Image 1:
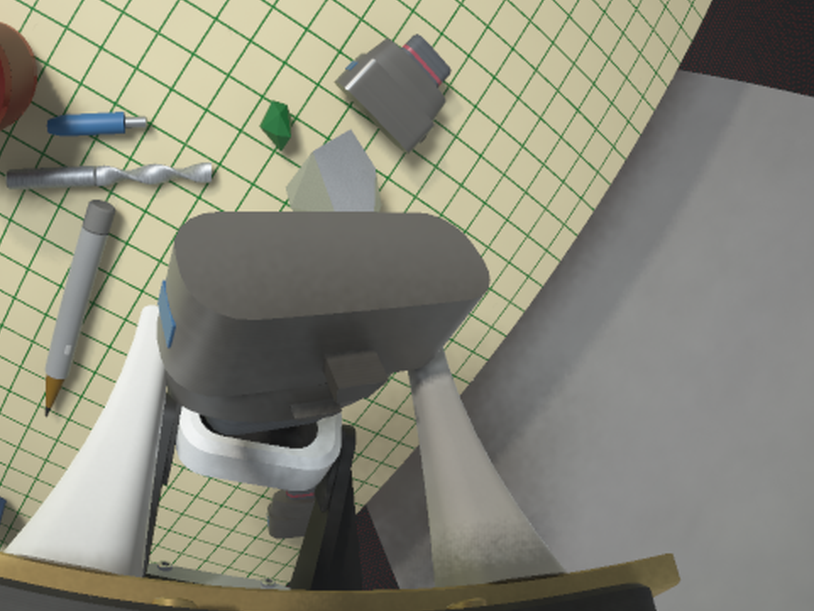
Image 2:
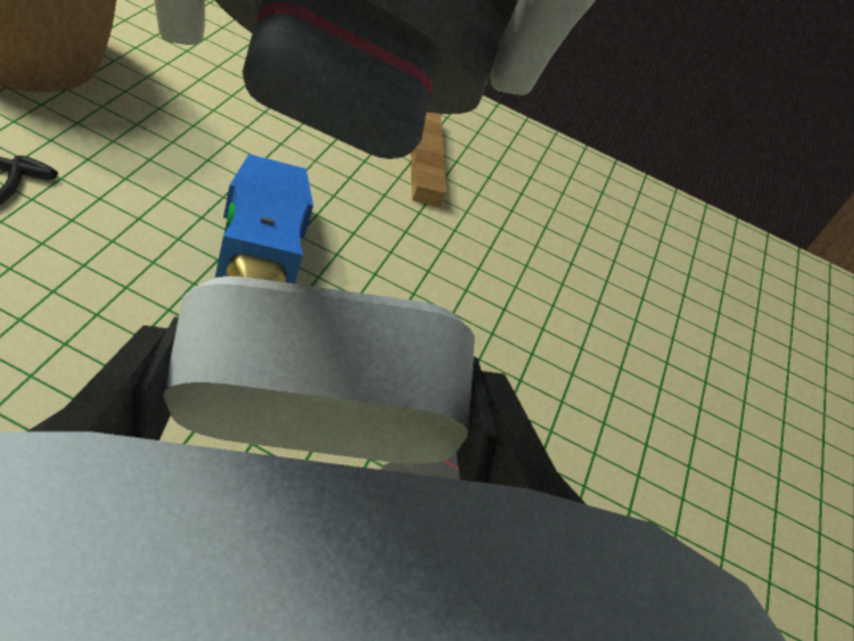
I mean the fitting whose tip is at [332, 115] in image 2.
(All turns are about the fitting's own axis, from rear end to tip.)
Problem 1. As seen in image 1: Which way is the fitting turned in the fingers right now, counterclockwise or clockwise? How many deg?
Counterclockwise, 18°
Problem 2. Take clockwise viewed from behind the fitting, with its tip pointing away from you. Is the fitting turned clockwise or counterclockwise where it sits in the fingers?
Counterclockwise
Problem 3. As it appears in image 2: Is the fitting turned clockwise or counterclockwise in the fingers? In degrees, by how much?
Clockwise, 18°
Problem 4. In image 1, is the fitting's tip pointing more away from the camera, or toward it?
Away
